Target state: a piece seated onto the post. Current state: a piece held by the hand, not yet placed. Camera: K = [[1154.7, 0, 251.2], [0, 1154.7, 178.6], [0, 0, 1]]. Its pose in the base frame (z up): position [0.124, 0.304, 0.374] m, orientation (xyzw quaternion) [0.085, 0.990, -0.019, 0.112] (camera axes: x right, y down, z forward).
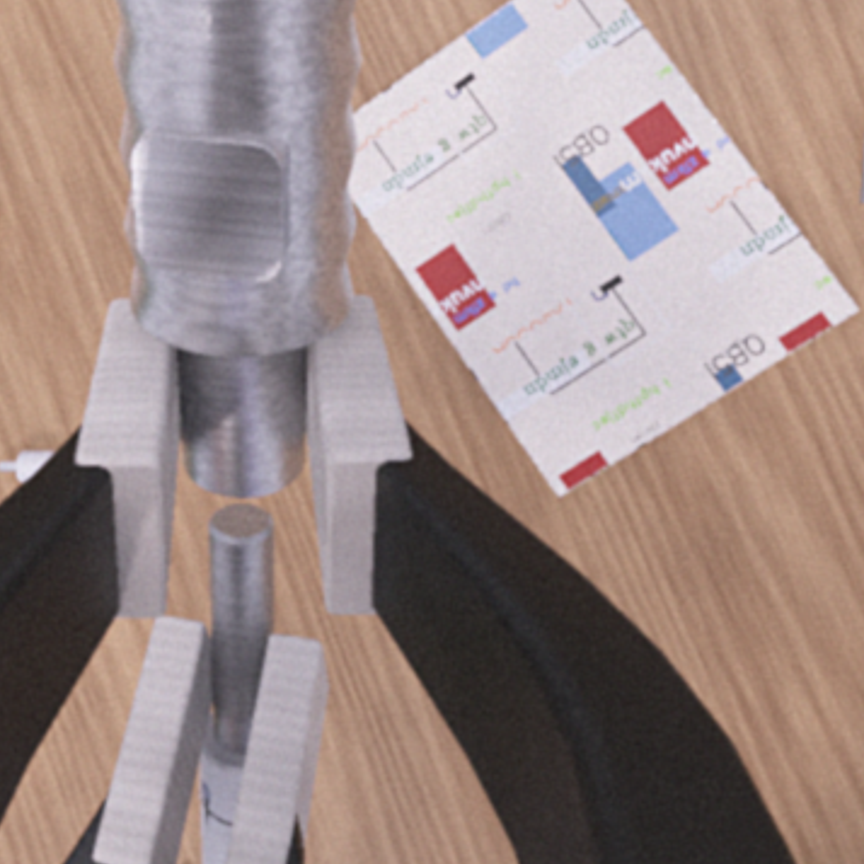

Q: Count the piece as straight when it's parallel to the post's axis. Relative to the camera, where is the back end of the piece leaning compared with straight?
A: Toward the camera

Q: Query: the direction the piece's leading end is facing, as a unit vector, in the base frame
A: [0.24, 0.86, -0.45]

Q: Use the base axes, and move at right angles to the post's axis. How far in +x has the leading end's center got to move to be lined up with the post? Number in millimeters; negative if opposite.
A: +4.1

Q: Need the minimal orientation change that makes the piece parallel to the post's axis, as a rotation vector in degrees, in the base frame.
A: [6, -1, 1]

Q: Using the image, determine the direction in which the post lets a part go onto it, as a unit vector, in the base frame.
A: [0.23, 0.91, -0.35]

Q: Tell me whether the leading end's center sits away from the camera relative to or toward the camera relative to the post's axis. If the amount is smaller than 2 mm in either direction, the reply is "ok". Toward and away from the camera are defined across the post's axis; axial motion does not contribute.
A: toward

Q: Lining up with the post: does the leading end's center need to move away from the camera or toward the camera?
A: away

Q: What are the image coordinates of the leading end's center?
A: [244, 457]

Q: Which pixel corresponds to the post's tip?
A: [240, 520]

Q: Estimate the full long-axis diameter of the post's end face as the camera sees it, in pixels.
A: 56

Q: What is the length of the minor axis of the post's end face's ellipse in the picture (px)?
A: 35

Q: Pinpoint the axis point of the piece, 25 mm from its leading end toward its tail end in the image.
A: [241, 290]

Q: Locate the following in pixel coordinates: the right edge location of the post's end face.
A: [269, 519]

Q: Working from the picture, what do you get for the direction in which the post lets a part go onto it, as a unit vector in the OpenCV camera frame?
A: [0.01, 0.94, 0.34]

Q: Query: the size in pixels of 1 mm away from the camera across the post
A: 4.0

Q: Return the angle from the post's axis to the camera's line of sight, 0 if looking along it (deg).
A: 54

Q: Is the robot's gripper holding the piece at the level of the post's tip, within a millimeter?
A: no

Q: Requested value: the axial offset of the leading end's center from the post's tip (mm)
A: 25.7

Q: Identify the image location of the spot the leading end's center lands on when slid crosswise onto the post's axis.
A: [238, 372]

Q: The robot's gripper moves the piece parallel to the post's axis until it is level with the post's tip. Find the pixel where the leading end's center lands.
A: [246, 619]
